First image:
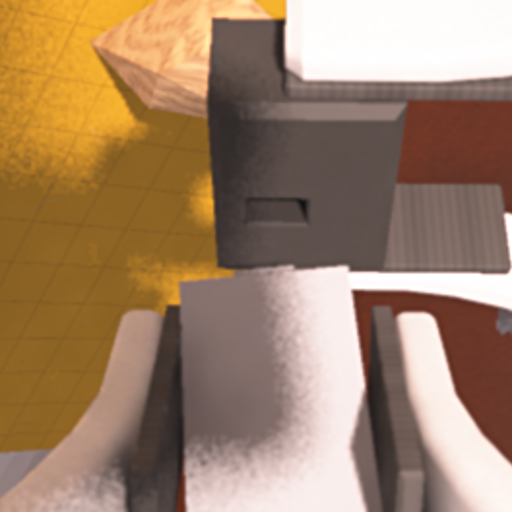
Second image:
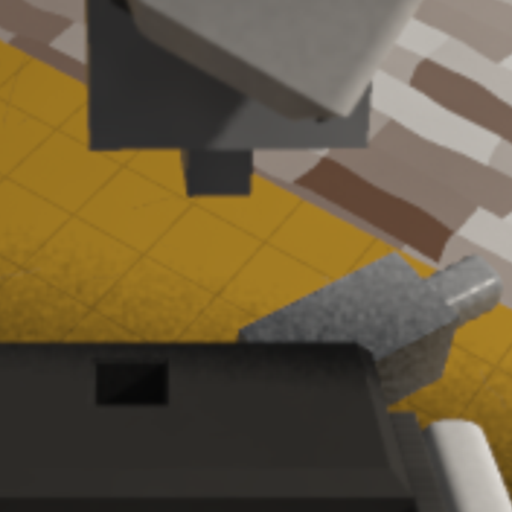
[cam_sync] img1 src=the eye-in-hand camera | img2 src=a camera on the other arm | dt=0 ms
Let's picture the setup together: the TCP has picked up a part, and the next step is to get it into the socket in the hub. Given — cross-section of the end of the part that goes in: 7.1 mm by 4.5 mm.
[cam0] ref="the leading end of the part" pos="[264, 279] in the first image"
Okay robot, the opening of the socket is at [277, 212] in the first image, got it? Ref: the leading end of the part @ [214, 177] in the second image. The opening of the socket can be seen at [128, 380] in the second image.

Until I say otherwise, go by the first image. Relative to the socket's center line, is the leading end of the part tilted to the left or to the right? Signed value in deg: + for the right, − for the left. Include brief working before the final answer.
Leading end at [264, 279]
20 mm back along its center line: [277, 426]
If it were straight, that would be at [261, 428]
The difference has a component of 15.8 px to the right
At about 9.18 px/mm, that's 15.8 / 9.18 = 1.7 mm
Its rear end leans asin(1.7 / 20) = 5° that way, so its leading end points to the left
Final answer: -5
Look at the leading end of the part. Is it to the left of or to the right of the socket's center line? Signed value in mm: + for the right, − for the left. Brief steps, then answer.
Leading end at [264, 279], socket at [277, 212]
Gap along the axis ≈ 15.2 mm
Pushed straight in, it lands at [266, 181]
Its miss has a component of 11.7 px to the left
Scale that way ≈ 7.73 px/mm
Offset = 11.7 / 7.73 = 1.5 mm
Final answer: -1.5
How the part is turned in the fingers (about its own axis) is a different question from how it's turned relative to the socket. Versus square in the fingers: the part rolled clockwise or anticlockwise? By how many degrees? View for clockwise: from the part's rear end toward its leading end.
3 deg anticlockwise
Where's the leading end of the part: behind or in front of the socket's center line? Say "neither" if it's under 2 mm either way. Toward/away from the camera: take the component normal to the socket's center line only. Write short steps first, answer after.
The first image: leading end at [264, 279], socket at [277, 212]
The second image: leading end at [214, 177], socket at [128, 380]
Let g be the gap along the axis, d the offset away from the first image's camera, and s the offset to the right in the first image
s ≈ -1.5 mm
In the first image it looks 8.0 mm out along the axis: 0.78 g + 0.63 d = 8.0
In the second image it looks 6.2 mm across the axis (right is positive): -1.0 d - 0.03 s = 6.2
Solving: g = 15.2 mm, d = -6.2 mm
Final answer: In front
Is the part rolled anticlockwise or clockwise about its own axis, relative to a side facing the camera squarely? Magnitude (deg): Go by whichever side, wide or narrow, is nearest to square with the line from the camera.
0 deg
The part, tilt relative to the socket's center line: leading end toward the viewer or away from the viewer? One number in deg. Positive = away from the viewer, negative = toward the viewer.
1
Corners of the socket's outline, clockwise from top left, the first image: [247, 199], [307, 199], [306, 224], [248, 224]
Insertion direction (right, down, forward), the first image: [0.00, -0.82, 0.58]
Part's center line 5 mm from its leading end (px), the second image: [216, 111]
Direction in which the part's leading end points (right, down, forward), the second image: [-0.01, 0.88, 0.47]
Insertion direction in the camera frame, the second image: [0.00, 0.92, 0.39]
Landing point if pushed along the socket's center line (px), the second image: [212, 372]
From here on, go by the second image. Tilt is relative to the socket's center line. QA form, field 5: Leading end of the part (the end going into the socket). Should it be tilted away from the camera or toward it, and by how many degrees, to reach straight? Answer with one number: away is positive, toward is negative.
-5°
